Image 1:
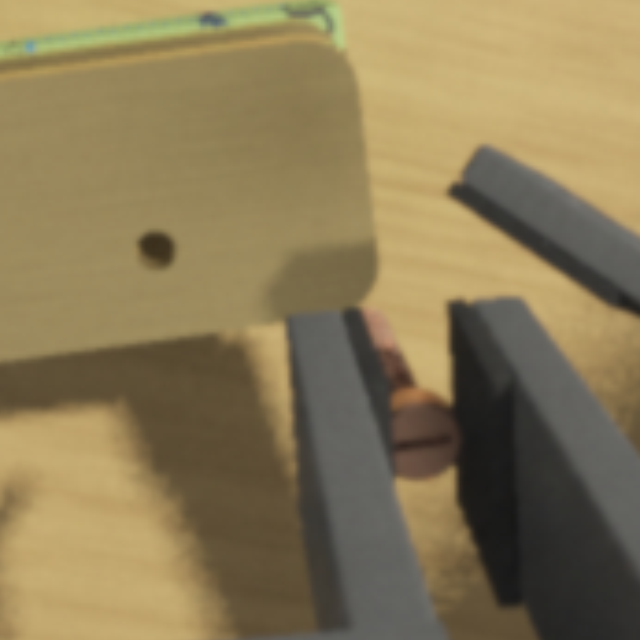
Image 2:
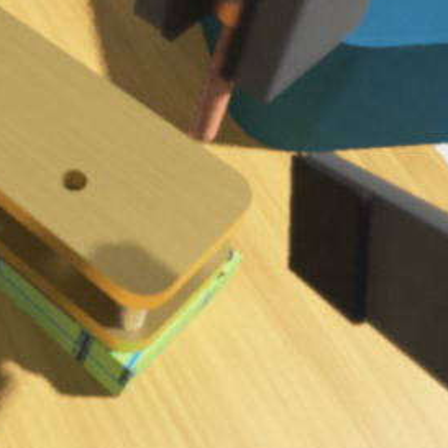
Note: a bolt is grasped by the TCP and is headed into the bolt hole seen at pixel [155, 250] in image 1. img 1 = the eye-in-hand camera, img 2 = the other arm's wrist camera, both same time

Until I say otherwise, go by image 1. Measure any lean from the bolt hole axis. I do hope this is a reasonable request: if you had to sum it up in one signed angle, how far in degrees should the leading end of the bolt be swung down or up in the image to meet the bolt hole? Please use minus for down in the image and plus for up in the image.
-2°
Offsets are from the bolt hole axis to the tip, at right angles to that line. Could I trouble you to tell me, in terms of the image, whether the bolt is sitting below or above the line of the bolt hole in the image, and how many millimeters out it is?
Above, 1.4 mm
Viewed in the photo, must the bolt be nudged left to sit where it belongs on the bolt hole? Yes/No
Yes
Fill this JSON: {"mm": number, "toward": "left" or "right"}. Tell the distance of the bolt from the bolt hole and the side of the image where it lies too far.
{"mm": 23.0, "toward": "right"}
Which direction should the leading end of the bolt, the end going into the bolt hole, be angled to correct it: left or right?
right
